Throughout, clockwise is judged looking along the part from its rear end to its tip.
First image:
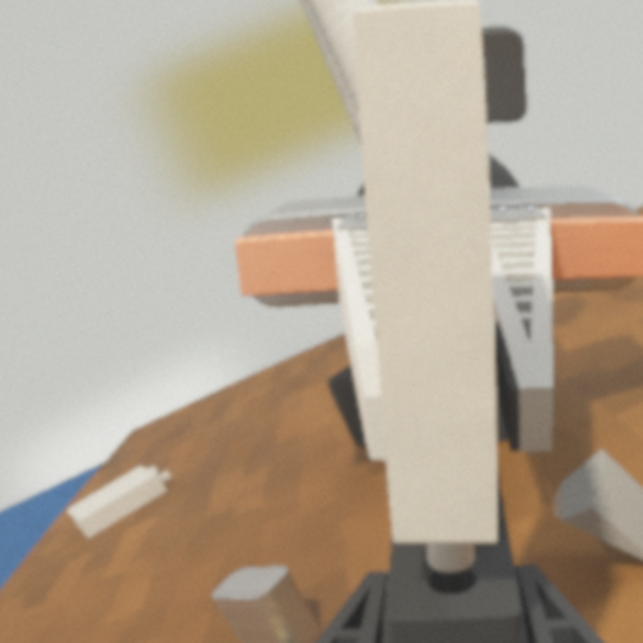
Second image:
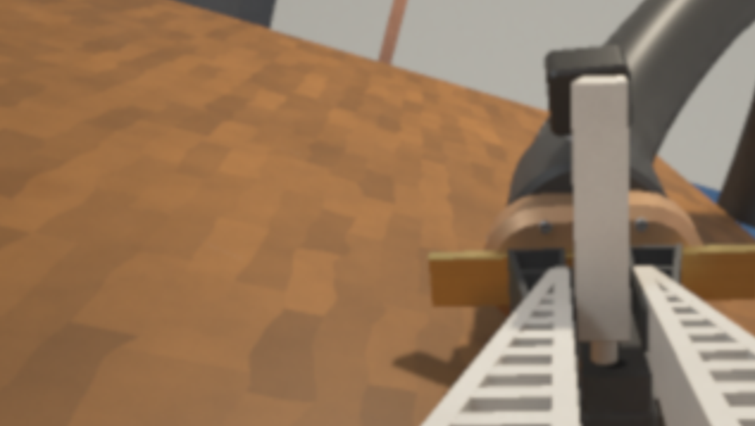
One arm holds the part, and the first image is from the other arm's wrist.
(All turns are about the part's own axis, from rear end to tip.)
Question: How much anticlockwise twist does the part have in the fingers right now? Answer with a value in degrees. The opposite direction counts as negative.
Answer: -4
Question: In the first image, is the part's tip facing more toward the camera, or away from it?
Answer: away
